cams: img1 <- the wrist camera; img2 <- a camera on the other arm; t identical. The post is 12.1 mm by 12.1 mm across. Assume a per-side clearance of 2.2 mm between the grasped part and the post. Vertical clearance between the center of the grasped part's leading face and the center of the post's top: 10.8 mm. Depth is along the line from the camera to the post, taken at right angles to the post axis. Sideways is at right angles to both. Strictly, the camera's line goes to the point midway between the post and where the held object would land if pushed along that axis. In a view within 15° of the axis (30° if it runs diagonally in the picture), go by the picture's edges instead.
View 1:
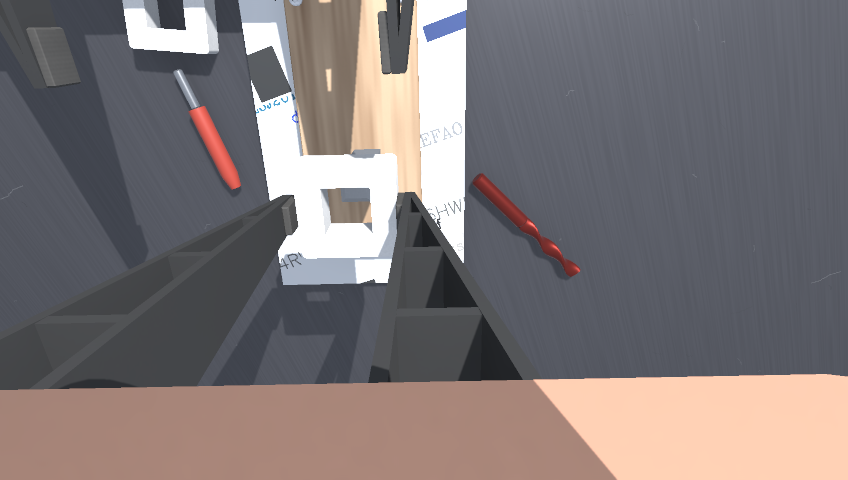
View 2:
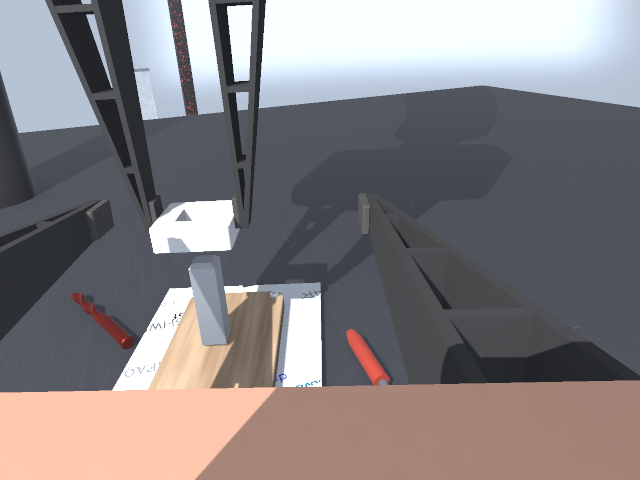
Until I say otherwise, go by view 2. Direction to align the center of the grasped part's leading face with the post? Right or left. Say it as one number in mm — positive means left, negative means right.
+0.6

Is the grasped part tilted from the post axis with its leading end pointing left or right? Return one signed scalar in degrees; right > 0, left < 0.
+0.1

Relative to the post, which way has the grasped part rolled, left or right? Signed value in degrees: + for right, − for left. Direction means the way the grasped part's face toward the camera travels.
0.0

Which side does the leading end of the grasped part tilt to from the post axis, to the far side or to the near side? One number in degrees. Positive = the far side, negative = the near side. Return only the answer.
-0.2

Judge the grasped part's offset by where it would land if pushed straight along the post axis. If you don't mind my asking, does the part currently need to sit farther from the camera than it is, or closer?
closer
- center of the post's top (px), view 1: [355, 188]
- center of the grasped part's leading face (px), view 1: [351, 201]
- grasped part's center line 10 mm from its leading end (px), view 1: [347, 210]
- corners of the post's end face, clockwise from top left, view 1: [343, 178], [365, 177], [366, 198], [345, 198]
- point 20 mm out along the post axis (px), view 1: [347, 204]
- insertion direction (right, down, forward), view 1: [0.00, -0.38, 0.92]
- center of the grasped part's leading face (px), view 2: [201, 236]
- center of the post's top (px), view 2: [203, 258]
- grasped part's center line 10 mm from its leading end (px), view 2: [197, 216]
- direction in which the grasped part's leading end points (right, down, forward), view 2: [0.06, 0.91, 0.42]
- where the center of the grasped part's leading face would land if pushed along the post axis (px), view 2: [204, 257]
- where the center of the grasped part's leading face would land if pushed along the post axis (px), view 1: [355, 193]

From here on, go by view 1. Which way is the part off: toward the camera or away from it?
Away from the camera, 1.7 mm.

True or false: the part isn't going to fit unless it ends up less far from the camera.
True

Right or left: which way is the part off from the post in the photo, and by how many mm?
Right, 0.9 mm
